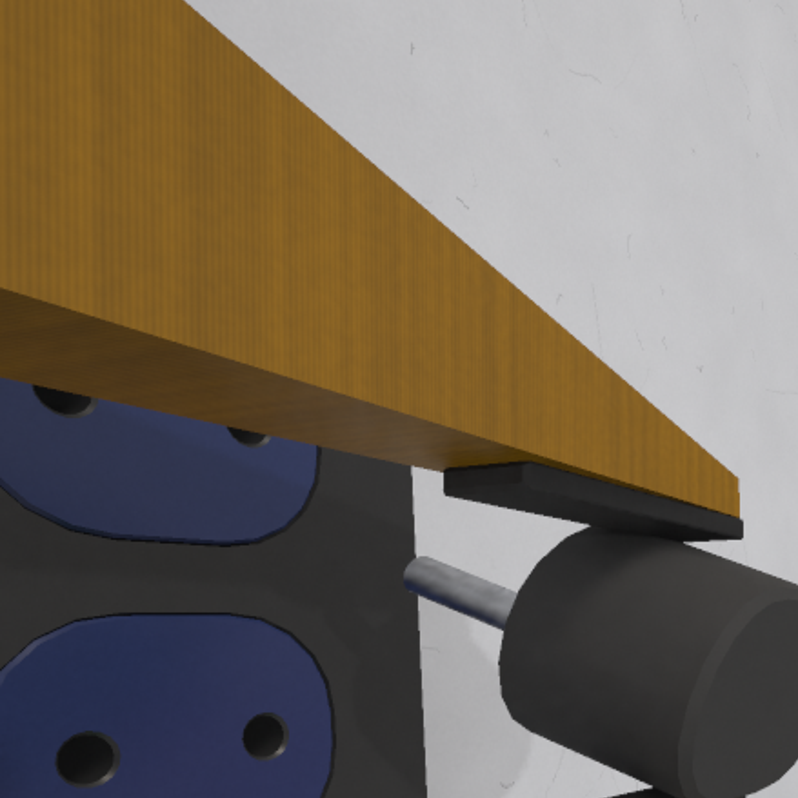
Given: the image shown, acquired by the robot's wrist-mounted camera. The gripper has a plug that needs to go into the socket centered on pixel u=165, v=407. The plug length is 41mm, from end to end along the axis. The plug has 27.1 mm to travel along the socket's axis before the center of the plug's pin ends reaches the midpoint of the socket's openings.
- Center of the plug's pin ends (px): (480, 579)
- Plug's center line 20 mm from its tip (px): (615, 634)
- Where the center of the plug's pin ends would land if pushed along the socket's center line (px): (310, 586)
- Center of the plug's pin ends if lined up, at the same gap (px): (350, 383)

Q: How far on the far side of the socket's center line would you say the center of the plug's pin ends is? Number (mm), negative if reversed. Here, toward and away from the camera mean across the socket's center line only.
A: +12.6

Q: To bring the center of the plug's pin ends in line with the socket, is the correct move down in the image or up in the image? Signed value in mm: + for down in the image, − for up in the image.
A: -22.3

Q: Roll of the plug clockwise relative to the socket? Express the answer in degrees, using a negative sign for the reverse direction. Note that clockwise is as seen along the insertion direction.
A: +2.7

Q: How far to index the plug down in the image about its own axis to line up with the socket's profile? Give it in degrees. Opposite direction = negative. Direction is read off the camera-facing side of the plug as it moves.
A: +2.7

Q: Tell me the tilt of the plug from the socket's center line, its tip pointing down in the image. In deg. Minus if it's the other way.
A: -20.0

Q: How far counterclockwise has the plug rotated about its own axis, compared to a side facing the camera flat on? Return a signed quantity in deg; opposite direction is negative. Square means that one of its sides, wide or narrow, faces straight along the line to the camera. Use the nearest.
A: +11.9
